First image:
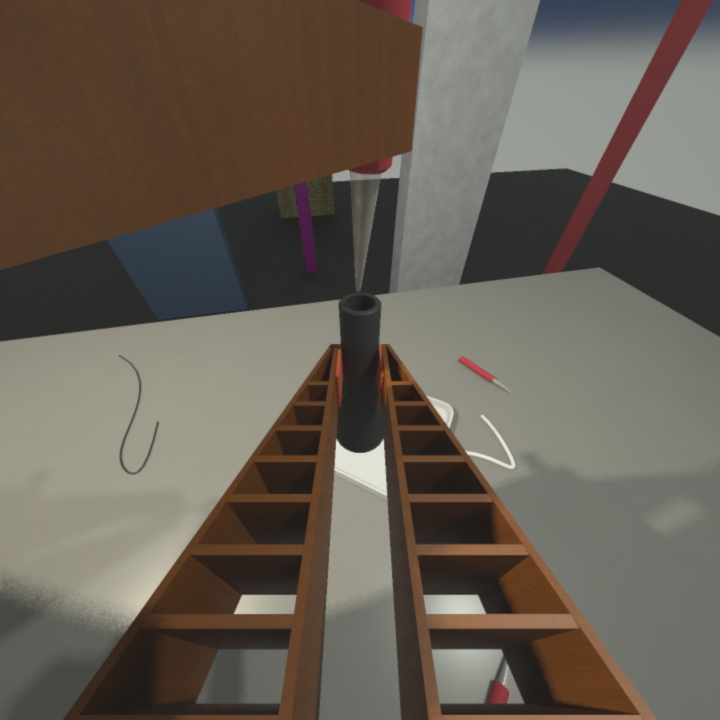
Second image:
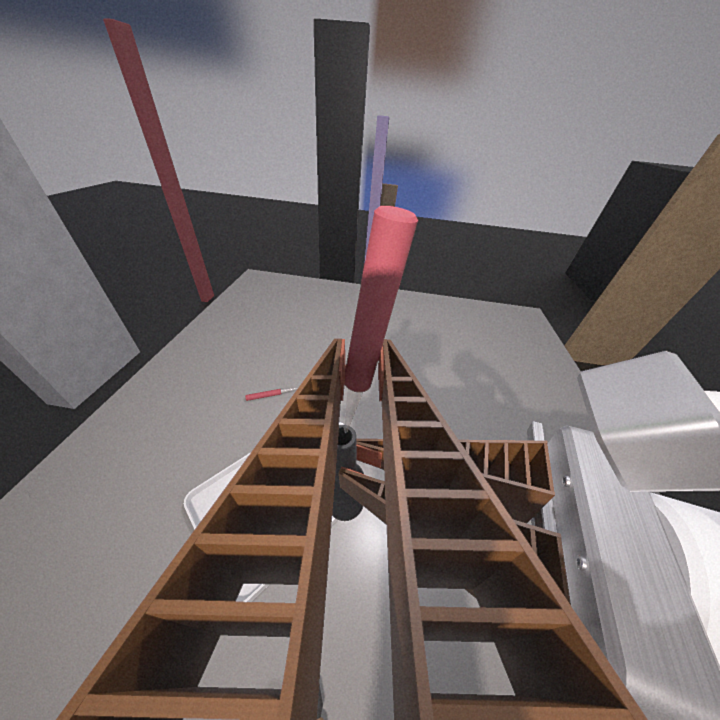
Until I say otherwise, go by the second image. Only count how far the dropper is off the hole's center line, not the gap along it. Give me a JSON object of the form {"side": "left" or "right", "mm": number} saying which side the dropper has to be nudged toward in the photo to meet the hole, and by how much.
{"side": "left", "mm": 2.2}
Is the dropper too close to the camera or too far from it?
Too close
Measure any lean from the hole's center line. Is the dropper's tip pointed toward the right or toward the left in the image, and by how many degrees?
Toward the left, 9°
